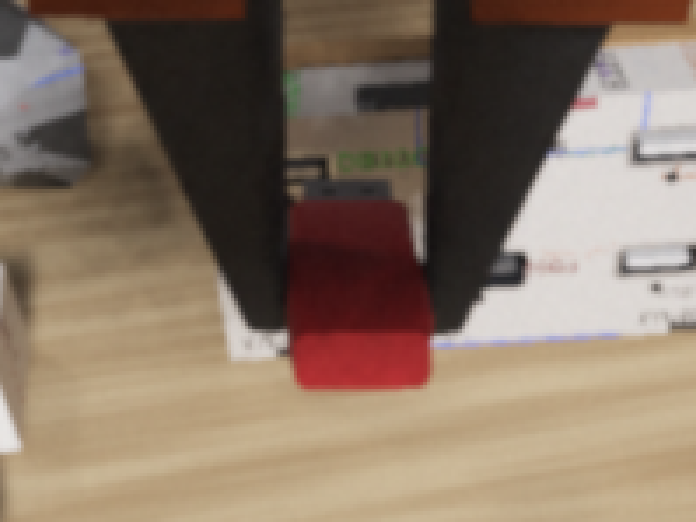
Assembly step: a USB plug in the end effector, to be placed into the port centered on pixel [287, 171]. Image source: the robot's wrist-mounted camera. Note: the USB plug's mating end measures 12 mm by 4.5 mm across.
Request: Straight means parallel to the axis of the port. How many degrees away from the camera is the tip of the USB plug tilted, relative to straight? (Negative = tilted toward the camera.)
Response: 14°
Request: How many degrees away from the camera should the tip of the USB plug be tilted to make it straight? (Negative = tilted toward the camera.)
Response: -14°
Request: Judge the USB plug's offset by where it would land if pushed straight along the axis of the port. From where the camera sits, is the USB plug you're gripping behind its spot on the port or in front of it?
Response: In front
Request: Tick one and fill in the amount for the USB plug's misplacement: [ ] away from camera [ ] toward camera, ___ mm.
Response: Toward camera, 2 mm
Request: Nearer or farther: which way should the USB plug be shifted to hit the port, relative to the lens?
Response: Farther
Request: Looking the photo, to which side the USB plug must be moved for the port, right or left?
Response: Left
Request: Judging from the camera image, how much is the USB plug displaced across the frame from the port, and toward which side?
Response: 8 mm toward the right
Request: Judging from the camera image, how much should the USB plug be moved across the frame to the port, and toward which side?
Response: 8 mm toward the left
